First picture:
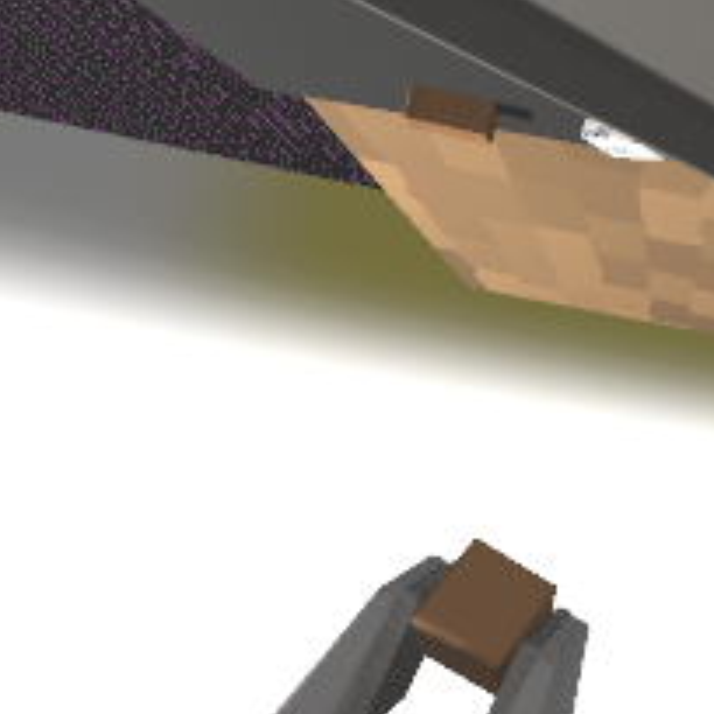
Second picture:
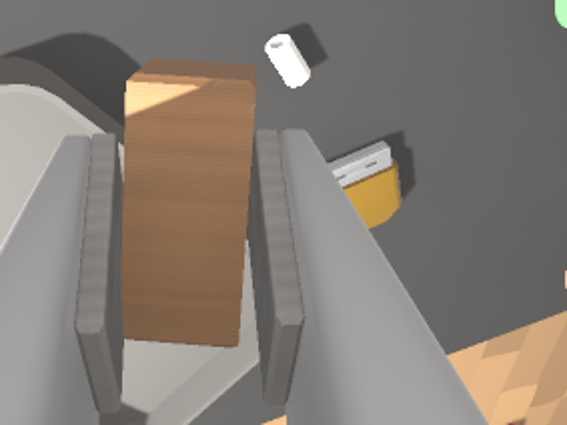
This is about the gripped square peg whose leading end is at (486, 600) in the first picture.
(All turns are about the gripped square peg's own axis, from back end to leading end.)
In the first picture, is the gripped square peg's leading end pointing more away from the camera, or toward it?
toward
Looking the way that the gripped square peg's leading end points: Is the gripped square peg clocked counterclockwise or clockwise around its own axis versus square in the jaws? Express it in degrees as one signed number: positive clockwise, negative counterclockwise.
-6
